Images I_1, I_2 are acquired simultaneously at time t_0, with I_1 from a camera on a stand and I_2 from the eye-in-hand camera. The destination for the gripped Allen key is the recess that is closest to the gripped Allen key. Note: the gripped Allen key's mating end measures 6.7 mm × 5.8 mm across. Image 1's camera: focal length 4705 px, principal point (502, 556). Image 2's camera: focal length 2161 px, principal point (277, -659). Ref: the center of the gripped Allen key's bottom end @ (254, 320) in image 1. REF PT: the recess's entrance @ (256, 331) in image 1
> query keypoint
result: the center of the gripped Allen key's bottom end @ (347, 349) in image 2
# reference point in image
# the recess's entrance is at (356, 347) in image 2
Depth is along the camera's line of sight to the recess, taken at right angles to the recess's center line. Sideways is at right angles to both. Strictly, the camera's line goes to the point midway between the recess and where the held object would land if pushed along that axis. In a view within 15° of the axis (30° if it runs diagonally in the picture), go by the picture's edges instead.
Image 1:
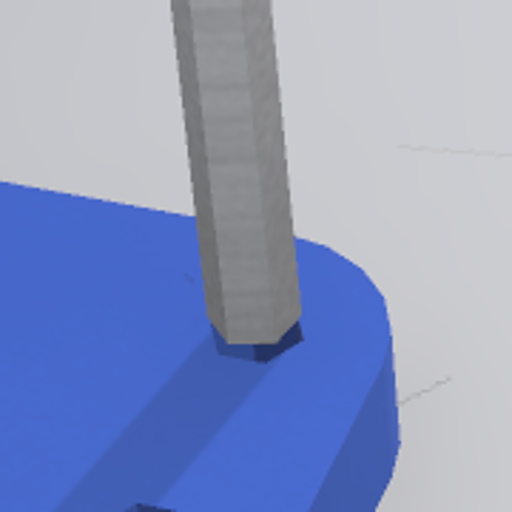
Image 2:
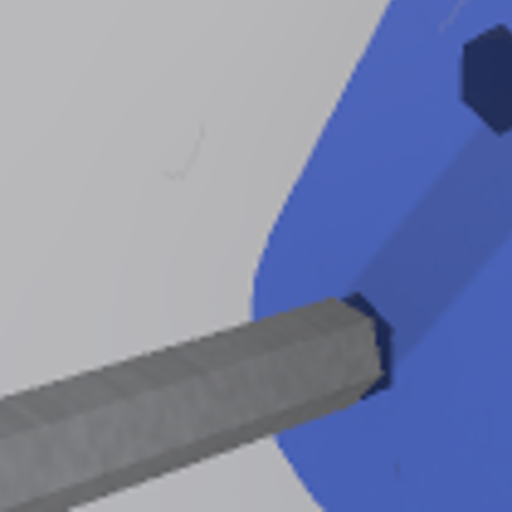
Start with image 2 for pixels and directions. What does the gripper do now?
Turn the gripped Allen key 17° clockwise, as seen from its back end. Then push it straight in.
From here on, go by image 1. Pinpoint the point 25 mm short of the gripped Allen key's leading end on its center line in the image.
(224, 38)
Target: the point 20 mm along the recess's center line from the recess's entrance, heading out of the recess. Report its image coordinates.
(232, 109)
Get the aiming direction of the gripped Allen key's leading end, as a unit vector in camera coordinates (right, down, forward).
[0.04, 0.71, 0.70]
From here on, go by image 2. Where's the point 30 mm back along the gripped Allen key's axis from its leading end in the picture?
(15, 460)
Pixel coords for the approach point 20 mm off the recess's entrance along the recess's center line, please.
(150, 416)
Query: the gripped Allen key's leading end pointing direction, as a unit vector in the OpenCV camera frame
[0.64, 0.14, 0.75]
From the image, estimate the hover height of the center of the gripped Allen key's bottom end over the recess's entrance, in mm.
1.1 mm
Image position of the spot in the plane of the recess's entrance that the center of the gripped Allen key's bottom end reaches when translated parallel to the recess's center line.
(357, 346)
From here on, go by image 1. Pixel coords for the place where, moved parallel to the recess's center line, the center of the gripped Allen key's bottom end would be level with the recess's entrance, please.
(256, 331)
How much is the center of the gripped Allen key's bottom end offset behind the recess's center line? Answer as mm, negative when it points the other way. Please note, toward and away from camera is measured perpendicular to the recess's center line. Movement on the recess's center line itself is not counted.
-0.1
